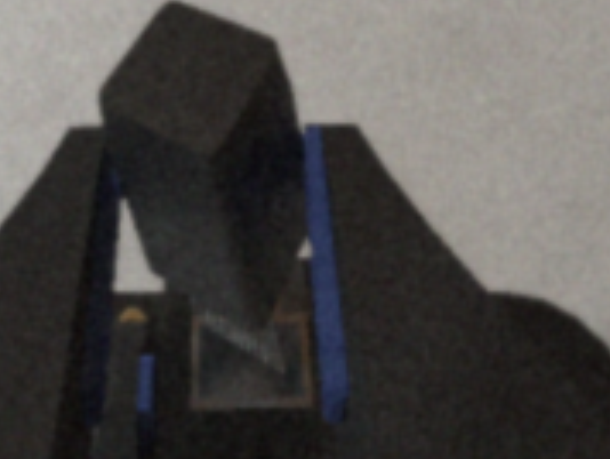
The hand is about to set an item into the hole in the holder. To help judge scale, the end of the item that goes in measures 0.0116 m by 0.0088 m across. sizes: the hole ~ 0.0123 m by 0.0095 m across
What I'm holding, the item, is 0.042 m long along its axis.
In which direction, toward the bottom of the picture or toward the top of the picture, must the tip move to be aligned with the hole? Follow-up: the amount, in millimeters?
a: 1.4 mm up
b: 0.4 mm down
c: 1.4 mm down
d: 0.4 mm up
c

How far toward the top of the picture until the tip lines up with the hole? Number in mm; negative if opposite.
-1.4

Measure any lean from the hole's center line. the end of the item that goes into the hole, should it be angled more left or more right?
left

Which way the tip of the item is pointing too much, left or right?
It points too much to the right.

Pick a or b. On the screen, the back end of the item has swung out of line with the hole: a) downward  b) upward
b

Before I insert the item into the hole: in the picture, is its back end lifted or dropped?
Lifted

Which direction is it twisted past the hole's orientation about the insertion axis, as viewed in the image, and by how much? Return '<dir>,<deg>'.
clockwise,31

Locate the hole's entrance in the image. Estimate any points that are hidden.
(250, 359)

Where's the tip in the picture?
(253, 317)

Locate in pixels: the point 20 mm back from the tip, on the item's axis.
(226, 212)

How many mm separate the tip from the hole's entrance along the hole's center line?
Can't tell exactly from nearly end-on: about 0 to 15 mm. A look from the side would help.

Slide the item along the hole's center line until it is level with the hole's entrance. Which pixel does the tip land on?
(251, 344)

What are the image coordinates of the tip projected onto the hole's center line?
(252, 332)

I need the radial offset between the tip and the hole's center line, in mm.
1.4
